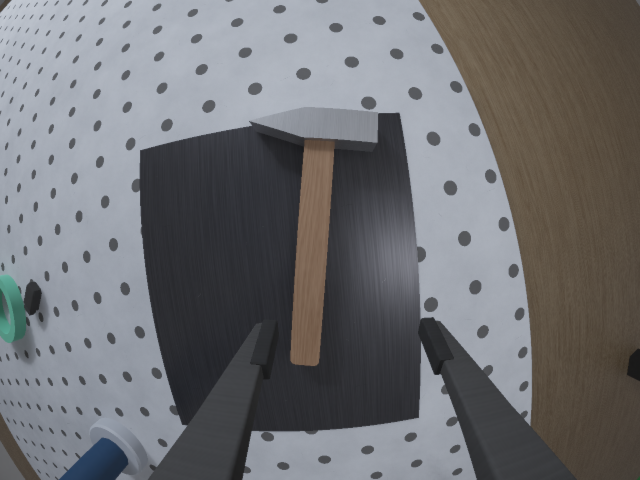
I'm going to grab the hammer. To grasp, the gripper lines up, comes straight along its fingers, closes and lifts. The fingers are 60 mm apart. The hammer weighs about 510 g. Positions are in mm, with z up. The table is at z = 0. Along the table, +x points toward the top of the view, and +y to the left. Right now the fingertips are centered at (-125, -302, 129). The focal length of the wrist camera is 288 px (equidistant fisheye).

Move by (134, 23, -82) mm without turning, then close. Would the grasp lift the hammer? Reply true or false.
false
